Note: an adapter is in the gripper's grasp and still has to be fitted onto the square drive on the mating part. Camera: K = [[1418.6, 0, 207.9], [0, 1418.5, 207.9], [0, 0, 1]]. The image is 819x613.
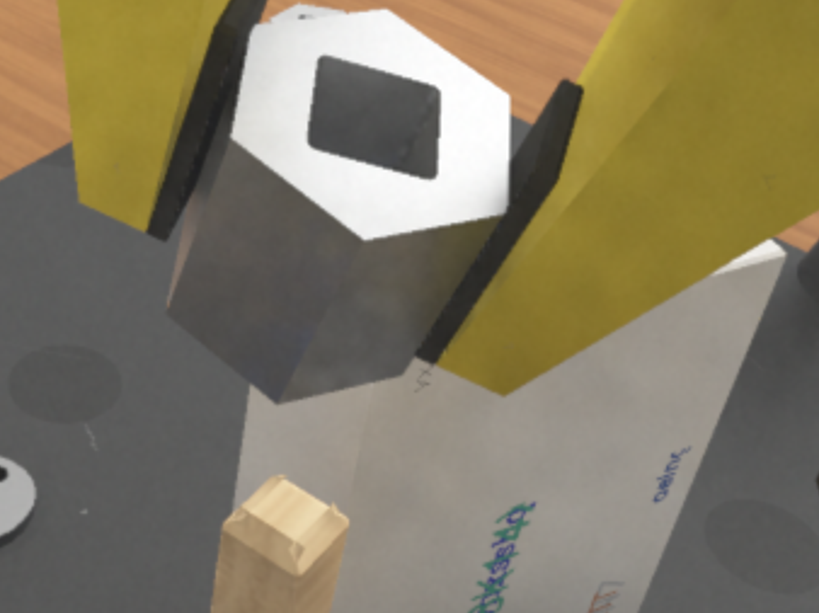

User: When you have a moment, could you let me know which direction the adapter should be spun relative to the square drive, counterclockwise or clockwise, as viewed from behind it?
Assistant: Clockwise
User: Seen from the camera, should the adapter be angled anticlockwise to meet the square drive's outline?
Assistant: No
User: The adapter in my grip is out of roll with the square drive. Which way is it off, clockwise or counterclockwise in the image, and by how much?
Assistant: Counterclockwise, by 31°.
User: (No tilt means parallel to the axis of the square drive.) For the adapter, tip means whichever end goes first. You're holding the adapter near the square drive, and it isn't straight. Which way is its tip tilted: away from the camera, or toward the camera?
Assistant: away
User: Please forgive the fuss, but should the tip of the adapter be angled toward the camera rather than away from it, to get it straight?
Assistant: Yes
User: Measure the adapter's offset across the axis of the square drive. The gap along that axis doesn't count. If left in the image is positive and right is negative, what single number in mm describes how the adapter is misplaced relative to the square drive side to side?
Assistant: +3.0 mm
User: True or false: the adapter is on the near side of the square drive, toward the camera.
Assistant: True
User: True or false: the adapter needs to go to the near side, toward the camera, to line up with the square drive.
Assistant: False
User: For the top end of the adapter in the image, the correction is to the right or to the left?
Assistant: left
